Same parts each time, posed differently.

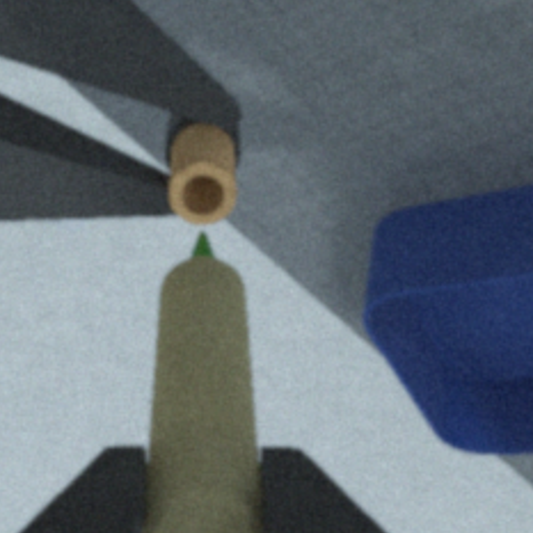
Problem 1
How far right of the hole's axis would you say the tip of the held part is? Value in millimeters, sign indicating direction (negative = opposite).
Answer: 0
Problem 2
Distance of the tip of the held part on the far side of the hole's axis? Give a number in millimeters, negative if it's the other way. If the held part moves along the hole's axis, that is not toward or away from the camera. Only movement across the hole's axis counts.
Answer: 0
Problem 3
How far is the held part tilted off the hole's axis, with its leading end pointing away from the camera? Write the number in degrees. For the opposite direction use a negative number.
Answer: 0
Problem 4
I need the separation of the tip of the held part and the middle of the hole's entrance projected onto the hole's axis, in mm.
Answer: 17

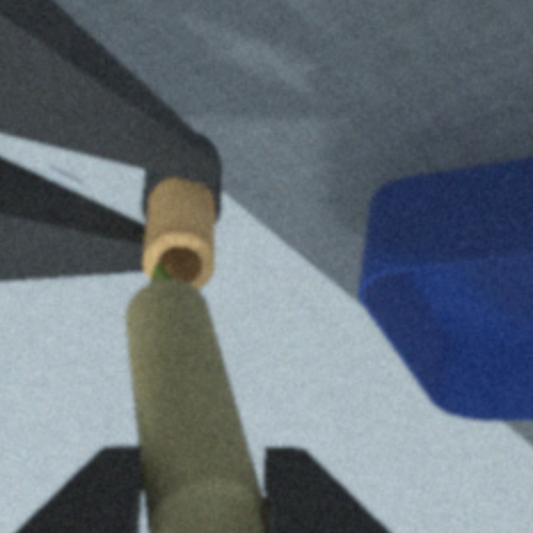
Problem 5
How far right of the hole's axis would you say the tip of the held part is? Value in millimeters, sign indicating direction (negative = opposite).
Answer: -4
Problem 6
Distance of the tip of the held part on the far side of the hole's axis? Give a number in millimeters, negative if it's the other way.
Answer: 0
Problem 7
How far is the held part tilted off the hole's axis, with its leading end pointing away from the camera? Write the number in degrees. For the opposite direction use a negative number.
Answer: +10
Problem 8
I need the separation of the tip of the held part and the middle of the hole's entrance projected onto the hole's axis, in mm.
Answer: 0

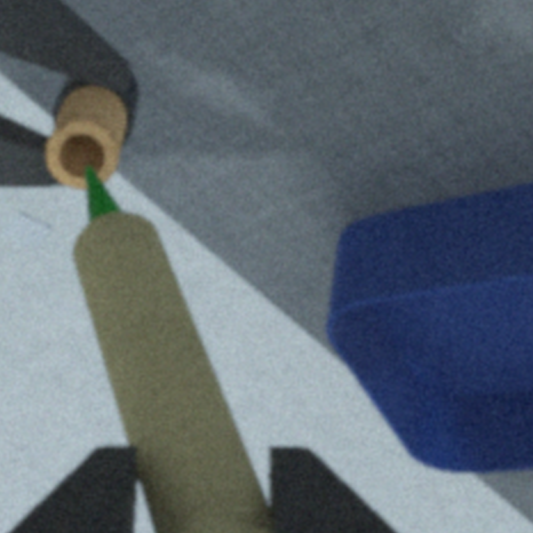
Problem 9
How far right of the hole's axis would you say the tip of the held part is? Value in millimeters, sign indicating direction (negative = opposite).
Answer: +2
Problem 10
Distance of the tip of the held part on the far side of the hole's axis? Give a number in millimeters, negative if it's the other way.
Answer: -2
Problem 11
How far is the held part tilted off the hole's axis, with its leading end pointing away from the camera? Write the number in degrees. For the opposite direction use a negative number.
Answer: -9
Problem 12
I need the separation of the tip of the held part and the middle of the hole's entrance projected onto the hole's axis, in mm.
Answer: 10

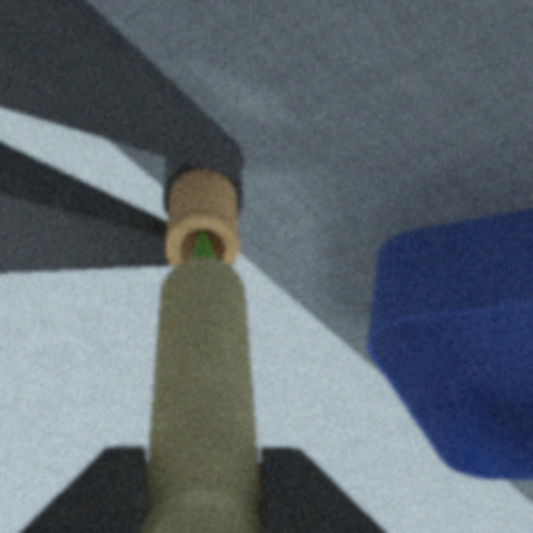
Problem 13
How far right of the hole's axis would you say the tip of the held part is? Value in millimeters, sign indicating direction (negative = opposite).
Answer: 0
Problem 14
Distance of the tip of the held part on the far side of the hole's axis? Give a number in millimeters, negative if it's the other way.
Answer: -3
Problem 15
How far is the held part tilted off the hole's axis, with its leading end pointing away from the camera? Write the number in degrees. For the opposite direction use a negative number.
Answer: 0
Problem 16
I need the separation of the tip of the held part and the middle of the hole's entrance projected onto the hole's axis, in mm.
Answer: 0

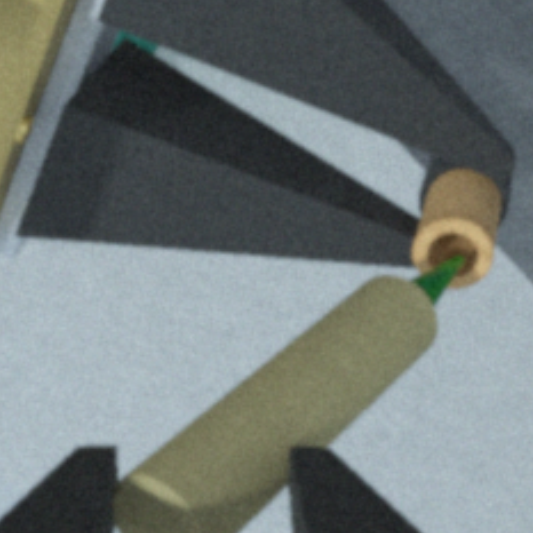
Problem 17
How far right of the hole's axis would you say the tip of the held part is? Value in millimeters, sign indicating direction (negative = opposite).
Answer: +1
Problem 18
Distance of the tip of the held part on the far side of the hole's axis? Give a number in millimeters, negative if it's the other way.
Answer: -1
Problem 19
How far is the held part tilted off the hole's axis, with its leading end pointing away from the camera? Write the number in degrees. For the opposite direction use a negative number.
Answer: -2
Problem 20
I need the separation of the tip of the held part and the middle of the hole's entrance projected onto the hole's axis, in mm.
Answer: 2

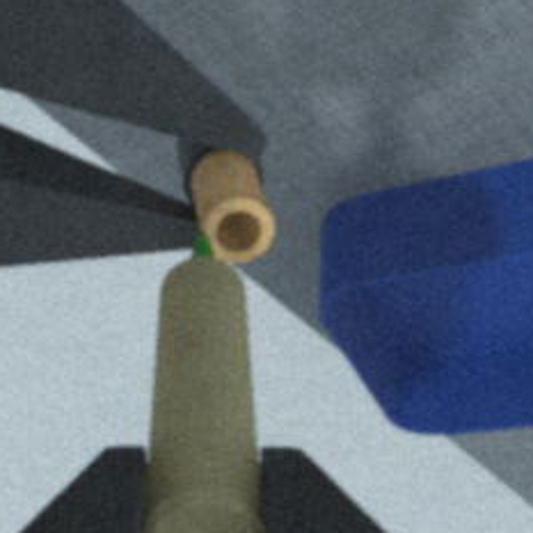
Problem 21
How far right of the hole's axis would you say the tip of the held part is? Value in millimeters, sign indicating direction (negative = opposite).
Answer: -6
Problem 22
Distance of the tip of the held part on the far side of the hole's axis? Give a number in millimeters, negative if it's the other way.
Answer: -3
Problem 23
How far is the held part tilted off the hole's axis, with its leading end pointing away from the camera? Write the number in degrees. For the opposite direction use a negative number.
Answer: +3
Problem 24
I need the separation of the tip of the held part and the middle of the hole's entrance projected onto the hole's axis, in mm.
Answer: 3

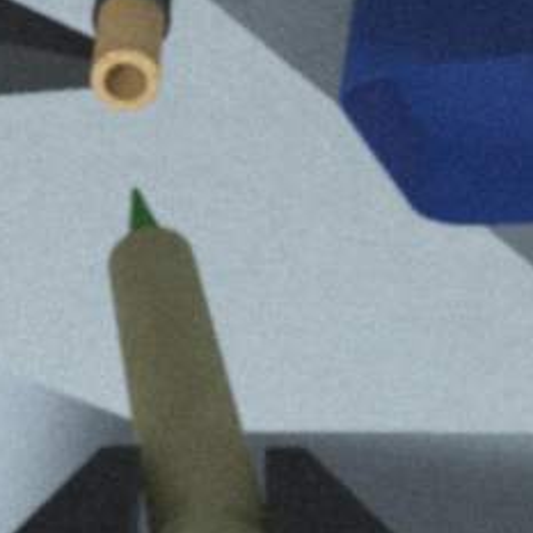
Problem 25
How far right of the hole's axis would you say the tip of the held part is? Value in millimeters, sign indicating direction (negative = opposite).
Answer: +3
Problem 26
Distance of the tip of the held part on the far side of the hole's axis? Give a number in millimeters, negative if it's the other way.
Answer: +5
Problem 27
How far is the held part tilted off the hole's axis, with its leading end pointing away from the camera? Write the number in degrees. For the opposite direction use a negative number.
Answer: +8
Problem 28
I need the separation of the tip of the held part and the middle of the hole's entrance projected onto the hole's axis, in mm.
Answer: 25

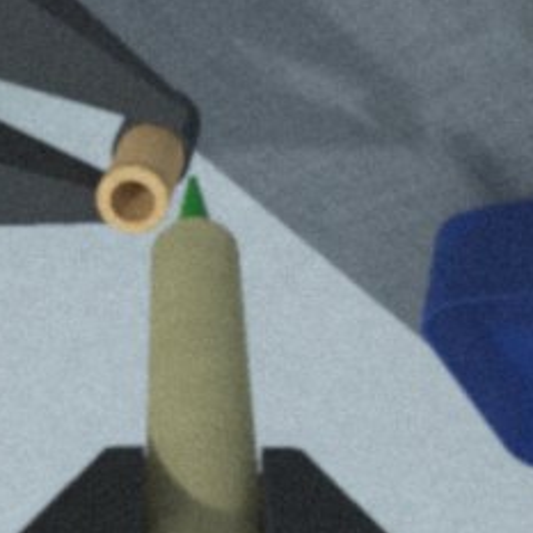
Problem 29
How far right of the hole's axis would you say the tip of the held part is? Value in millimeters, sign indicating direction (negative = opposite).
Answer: +8
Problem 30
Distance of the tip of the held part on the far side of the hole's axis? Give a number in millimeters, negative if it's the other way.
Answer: -9
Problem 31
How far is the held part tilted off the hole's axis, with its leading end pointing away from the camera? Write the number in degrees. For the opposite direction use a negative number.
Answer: -6
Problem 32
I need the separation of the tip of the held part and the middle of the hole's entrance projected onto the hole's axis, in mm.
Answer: 2
